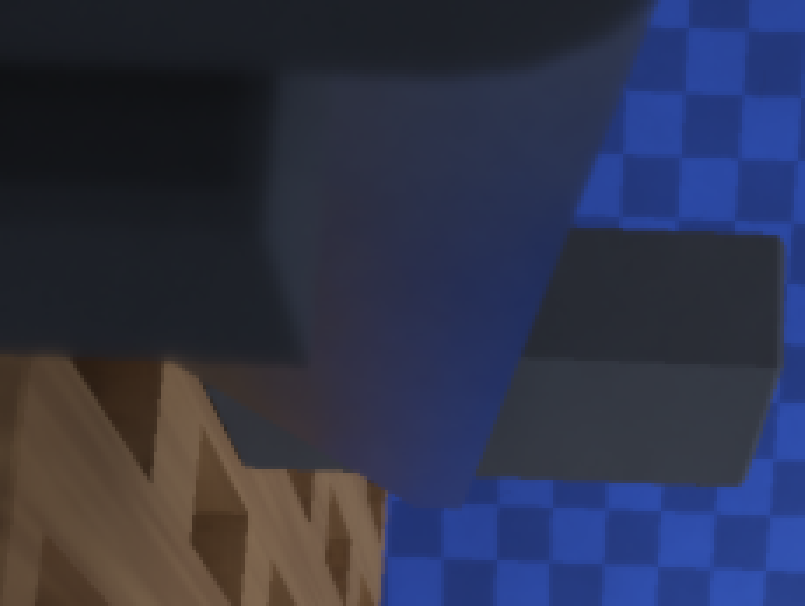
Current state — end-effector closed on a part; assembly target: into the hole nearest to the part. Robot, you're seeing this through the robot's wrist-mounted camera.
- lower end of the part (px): (217, 350)
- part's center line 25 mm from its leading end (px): (479, 360)
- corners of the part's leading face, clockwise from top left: (192, 223), (248, 357), (238, 459), (180, 341)
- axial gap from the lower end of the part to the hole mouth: 9.6 mm
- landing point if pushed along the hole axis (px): (117, 346)
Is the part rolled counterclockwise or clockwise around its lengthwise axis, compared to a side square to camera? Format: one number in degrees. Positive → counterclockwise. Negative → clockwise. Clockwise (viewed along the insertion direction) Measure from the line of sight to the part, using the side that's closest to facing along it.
-29
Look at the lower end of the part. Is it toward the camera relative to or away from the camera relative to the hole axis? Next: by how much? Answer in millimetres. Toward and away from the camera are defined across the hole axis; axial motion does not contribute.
0.9 mm toward
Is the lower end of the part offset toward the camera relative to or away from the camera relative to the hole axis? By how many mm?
0.9 mm toward
